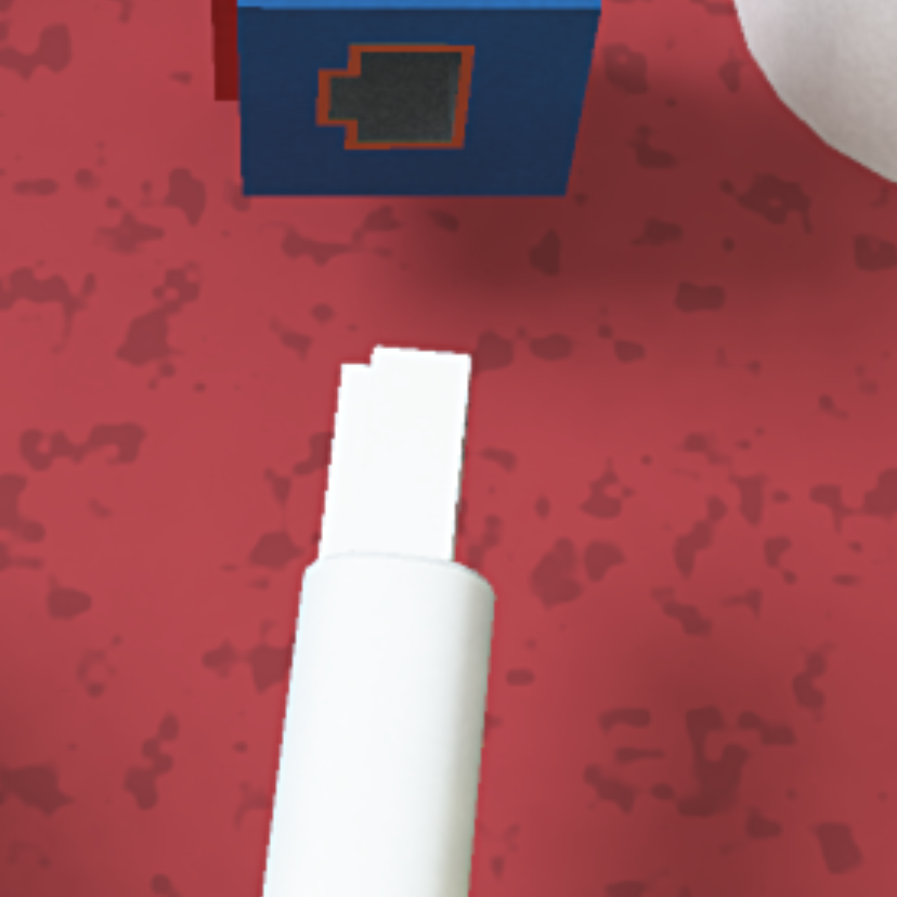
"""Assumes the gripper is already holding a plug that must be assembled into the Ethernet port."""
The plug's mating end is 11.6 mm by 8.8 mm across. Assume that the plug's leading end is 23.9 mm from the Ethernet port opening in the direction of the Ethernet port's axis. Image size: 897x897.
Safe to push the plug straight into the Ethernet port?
No. Swing the plug's back end 8° right and 3° closer to the camera, pivoting on its tip. Turn it 3° clockwise, as seen from its back end. Then slide it straight in.
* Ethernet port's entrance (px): (407, 98)
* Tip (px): (422, 382)
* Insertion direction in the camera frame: [-0.03, -0.86, 0.51]
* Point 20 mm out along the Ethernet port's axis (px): (415, 333)
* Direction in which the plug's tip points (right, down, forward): [0.10, -0.88, 0.46]
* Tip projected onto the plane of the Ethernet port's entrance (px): (412, 98)
